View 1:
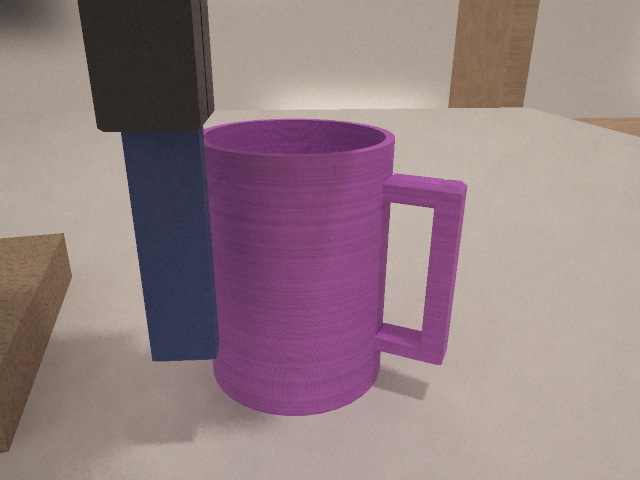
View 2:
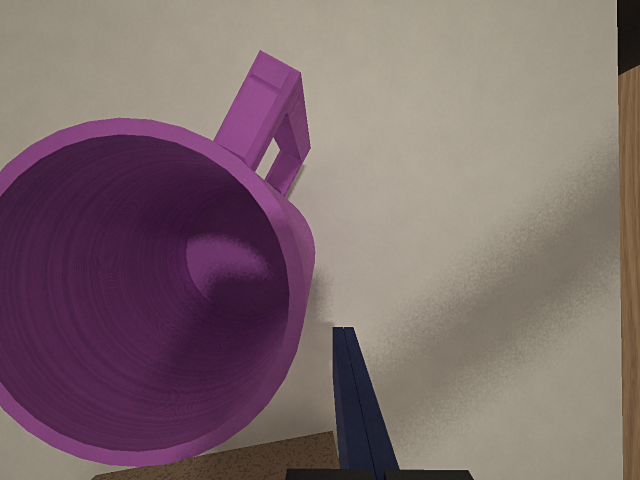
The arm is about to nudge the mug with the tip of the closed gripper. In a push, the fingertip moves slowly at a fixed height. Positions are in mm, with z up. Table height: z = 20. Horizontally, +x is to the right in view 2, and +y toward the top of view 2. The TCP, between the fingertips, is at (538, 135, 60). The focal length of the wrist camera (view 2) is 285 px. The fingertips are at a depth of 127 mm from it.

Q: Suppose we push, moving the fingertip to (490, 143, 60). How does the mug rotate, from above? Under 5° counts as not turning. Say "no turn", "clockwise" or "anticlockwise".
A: clockwise

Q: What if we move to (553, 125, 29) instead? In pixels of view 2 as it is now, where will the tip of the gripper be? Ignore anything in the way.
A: (365, 342)

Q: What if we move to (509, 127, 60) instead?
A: (278, 365)

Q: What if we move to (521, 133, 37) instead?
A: (305, 333)

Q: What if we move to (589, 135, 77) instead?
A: (476, 367)

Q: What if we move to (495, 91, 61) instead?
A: (246, 444)
